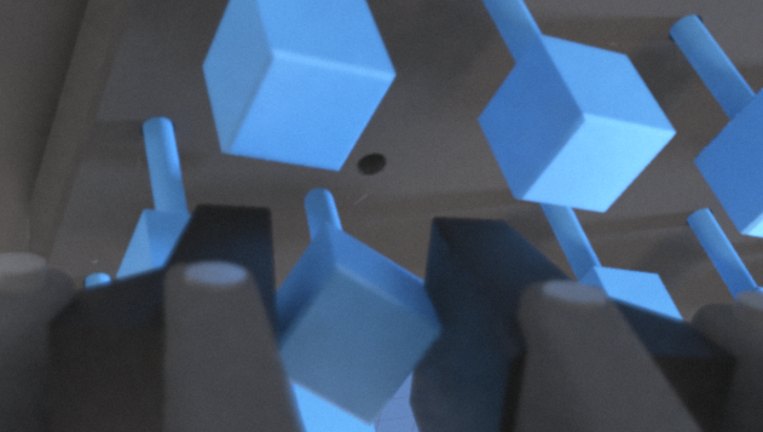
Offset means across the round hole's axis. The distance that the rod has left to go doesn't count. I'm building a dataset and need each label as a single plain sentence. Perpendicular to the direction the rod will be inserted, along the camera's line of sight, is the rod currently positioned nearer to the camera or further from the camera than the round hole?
It is positioned nearer to the camera.
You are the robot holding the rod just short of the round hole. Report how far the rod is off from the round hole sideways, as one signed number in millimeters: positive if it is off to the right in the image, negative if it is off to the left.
-10 mm
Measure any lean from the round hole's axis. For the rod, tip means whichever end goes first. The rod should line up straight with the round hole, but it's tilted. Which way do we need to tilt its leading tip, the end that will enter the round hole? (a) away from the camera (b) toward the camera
b
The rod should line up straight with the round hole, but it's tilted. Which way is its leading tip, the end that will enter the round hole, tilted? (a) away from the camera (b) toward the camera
a
